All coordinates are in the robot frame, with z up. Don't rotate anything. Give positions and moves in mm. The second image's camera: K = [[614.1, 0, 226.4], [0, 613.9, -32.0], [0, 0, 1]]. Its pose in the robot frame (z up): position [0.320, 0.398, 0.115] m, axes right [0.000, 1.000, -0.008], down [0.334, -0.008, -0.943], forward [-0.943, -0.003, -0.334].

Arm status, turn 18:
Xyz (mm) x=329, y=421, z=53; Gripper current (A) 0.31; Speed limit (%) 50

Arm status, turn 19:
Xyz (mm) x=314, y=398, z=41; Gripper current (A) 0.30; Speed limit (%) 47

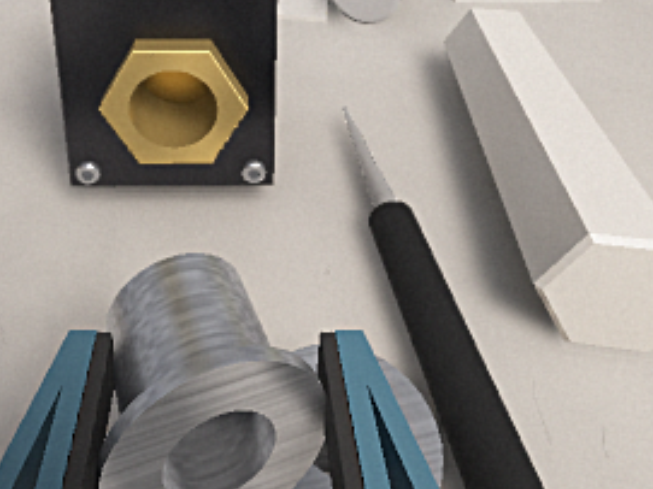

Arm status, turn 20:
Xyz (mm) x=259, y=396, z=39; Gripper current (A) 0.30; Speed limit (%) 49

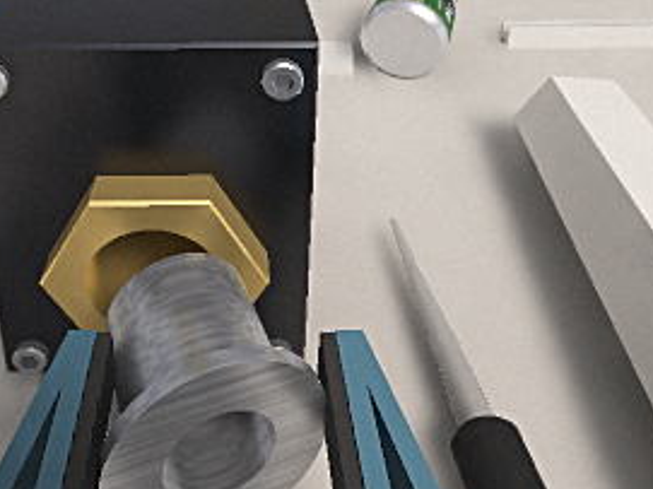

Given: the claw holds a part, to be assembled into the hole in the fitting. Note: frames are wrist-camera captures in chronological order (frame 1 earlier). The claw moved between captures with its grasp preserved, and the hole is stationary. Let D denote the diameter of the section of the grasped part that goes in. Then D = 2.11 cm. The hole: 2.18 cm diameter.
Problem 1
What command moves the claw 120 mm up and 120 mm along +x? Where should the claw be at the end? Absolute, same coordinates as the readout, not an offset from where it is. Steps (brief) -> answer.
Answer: Now at x=259, y=396, z=39
Move by x=120, y=0, z=120
x: 259 + 120 = 379
y: 396 + 0 = 396
z: 39 + 120 = 159
Final answer: x=379, y=396, z=159
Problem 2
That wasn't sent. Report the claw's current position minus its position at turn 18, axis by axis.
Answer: x=-70, y=-25, z=-14
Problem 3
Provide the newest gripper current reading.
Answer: 0.30 A
